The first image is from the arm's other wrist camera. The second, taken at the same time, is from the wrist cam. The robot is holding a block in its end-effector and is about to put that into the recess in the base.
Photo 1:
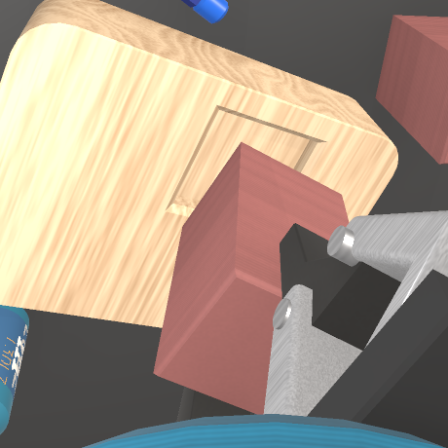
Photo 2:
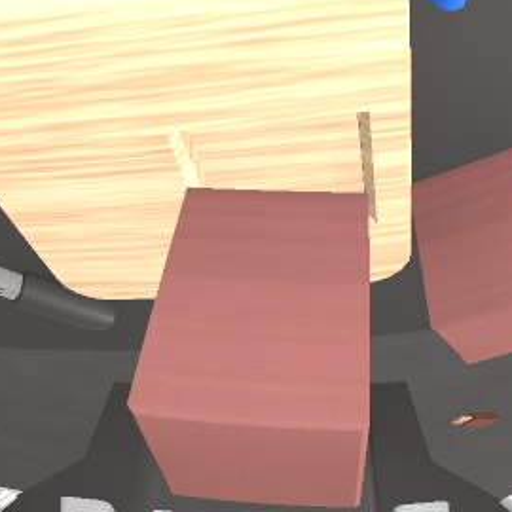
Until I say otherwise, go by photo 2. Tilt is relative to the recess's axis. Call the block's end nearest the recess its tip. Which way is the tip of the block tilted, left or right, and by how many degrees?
Right, 6 degrees
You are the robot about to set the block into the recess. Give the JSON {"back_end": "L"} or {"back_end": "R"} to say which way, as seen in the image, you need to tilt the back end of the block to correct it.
{"back_end": "R"}
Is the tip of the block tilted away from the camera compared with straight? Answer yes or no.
yes
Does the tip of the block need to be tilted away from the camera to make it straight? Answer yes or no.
no
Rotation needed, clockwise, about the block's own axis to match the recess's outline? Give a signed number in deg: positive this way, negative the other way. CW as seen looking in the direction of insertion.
-5
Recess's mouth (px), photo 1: x=247, y=176
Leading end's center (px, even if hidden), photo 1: x=261, y=208
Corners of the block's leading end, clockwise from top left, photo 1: x=242, y=143, x=336, y=193, x=277, y=265, x=187, y=223
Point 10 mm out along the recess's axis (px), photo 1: x=254, y=197
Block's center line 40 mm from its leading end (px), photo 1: x=263, y=335
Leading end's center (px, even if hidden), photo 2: x=281, y=248
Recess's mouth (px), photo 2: x=280, y=183
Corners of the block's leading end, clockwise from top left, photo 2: x=193, y=187, x=363, y=192, x=358, y=298, x=212, y=292
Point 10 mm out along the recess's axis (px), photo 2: x=281, y=225
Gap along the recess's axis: 14.3 mm
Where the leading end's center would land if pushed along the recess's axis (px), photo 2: x=280, y=186
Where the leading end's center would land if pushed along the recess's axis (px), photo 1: x=250, y=178
